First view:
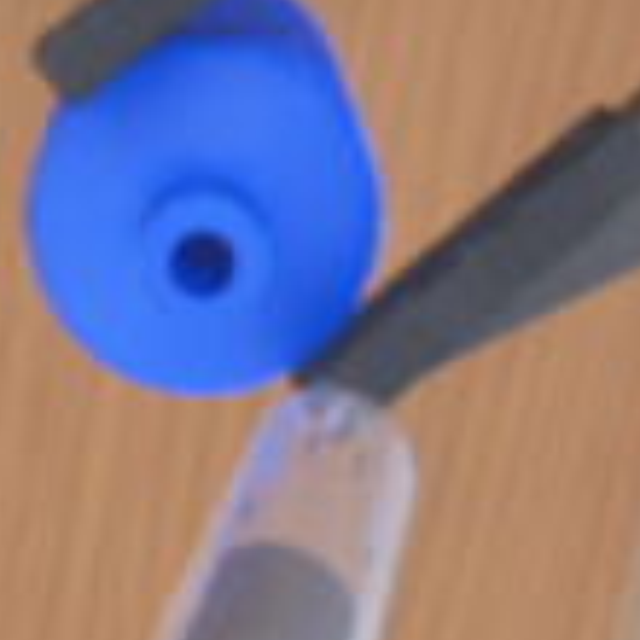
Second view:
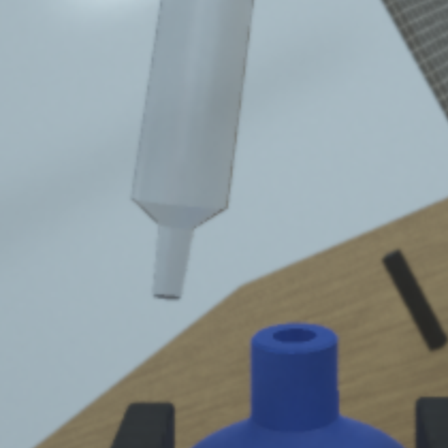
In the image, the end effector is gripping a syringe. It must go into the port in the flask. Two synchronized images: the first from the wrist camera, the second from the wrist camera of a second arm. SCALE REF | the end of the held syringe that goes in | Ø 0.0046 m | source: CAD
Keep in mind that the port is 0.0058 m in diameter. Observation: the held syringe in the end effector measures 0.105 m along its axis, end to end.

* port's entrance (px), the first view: x=202, y=264
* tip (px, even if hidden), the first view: x=346, y=424
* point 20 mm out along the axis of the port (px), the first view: x=202, y=331
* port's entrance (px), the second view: x=294, y=335
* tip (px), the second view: x=166, y=297
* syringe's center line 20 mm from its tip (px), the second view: x=188, y=139
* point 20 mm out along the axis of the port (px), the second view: x=293, y=179
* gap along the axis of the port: 5.7 mm
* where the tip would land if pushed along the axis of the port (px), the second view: x=166, y=343
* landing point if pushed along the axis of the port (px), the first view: x=341, y=403
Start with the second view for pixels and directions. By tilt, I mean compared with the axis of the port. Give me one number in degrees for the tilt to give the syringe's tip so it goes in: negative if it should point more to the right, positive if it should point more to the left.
-7.2°
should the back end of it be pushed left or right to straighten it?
left
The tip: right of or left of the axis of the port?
left
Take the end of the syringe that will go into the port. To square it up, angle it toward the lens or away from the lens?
Away from the lens
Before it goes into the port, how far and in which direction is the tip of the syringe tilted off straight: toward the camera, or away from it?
7.0° toward the camera
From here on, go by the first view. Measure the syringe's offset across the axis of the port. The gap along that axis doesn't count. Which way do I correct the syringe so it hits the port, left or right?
left
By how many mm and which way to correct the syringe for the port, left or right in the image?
10.3 mm left
